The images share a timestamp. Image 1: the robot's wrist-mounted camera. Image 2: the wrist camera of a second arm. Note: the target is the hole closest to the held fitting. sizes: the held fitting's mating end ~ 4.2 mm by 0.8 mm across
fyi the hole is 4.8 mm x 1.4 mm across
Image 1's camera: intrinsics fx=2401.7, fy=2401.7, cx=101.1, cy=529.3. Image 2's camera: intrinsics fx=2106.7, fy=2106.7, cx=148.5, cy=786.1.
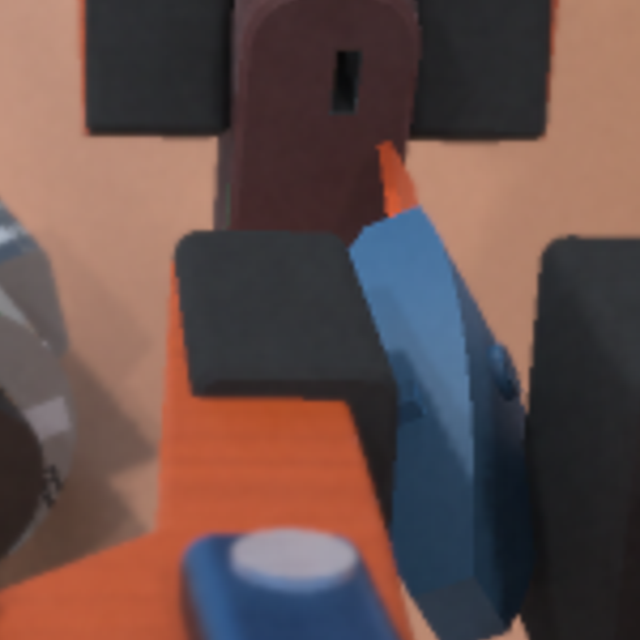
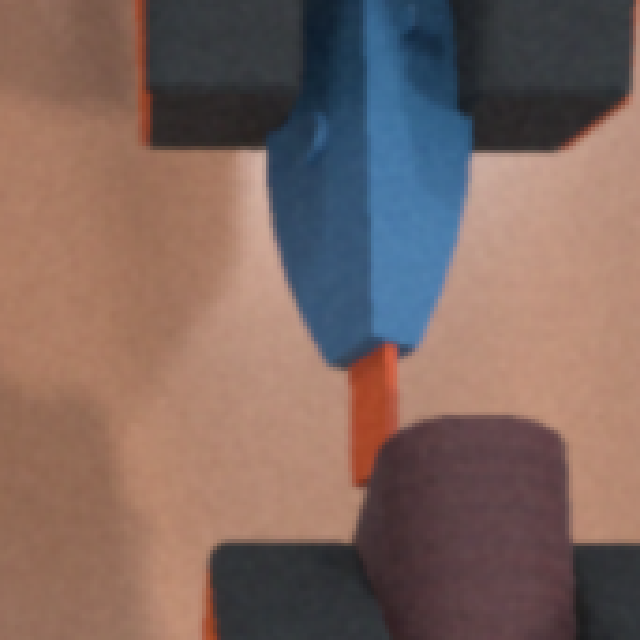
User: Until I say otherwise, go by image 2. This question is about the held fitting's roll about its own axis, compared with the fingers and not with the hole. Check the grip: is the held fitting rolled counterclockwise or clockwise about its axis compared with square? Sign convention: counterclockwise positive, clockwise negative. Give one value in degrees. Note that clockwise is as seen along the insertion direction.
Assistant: 29
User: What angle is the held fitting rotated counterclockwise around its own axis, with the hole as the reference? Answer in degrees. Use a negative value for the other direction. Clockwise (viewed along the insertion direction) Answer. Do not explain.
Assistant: 29
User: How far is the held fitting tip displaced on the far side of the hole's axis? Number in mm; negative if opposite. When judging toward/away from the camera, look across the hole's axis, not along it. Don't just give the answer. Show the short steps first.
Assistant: Image 2: tip at (375, 477), hole at (446, 460)
Image 1: tip at (396, 164), hole at (346, 83)
Let g be the gap along the axis, d the offset away from image 2's camera, and s the offset to the right in image 2
s ≈ -4.5 mm
In image 2 it looks -0.8 mm out along the axis: 0.92 g - 0.39 d - 0.01 s = -0.8
In image 1 it looks 5.7 mm out along the axis: 0.57 g + 0.77 d - 0.27 s = 5.7
Solving: g = 1.2 mm, d = 5.0 mm
Final answer: 5.0
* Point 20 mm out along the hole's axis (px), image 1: (369, 279)
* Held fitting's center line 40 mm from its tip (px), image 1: (459, 608)
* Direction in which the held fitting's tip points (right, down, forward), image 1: [0.00, -0.71, 0.70]
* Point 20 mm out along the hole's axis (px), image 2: (436, 172)
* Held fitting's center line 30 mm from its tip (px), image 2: (365, 68)
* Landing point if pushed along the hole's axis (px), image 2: (375, 494)
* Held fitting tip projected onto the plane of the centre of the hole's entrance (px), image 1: (395, 153)
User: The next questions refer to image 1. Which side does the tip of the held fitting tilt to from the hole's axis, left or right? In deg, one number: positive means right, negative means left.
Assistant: 0
